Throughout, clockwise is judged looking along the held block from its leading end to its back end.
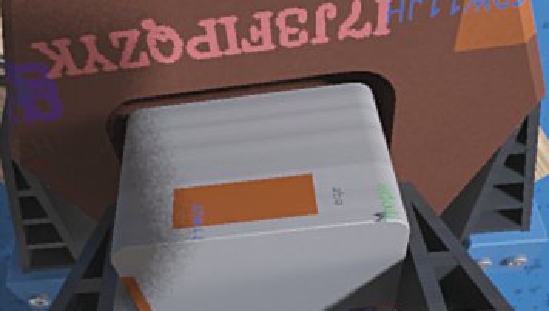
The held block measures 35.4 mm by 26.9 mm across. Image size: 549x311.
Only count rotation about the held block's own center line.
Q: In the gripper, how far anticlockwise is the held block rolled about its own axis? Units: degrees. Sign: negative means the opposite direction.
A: -3

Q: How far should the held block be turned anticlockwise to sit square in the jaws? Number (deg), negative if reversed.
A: 3

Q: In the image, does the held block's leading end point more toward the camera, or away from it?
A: Away
